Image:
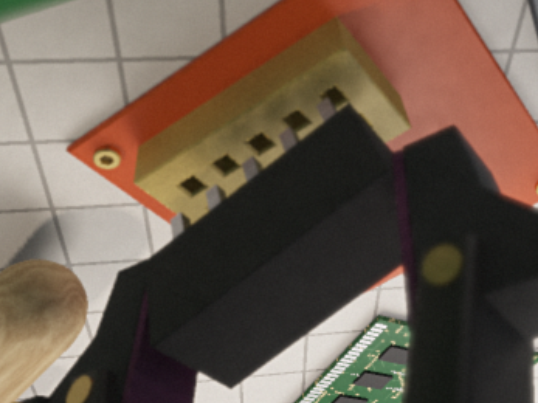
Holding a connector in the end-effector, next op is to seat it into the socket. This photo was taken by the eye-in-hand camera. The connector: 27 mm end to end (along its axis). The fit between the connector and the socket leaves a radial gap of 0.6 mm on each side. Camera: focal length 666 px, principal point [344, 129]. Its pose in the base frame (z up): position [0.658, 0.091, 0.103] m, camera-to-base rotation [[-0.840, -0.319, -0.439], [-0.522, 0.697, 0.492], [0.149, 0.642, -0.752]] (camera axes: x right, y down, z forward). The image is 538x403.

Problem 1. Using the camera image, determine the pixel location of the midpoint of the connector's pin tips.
[266, 176]
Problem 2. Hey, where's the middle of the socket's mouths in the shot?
[273, 156]
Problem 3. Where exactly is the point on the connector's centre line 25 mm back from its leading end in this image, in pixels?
[300, 280]
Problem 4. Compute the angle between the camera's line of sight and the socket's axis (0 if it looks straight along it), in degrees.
43°
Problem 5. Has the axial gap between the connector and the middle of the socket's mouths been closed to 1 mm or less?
no
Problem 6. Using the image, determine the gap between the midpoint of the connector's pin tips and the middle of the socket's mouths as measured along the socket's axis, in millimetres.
7 mm
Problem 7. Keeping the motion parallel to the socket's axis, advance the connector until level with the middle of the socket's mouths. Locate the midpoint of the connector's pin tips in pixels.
[263, 147]
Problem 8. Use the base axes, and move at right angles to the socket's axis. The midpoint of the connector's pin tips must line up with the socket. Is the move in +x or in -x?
-x
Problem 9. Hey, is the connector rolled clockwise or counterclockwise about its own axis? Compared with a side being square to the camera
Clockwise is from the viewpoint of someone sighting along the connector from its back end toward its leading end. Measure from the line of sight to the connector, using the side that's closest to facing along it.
counterclockwise
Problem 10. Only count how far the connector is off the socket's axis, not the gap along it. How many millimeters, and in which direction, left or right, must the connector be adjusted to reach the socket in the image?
2 mm, right
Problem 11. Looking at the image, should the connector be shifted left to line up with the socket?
No
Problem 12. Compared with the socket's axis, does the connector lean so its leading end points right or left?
left
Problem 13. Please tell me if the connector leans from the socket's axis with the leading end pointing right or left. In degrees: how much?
left, 8°
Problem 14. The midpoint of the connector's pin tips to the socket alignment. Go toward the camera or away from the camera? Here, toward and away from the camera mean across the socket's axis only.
away
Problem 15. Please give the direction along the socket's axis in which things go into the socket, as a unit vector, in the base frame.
[0.00, 0.00, -1.00]
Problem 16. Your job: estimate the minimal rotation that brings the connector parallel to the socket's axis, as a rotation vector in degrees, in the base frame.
[-10, 4, 0]
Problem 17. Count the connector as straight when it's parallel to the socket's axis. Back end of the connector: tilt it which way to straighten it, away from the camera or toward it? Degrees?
Away from the camera, 6°
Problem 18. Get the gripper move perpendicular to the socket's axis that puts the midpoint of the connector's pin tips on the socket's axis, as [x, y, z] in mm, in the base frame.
[-2.6, 1.1, 0.0]
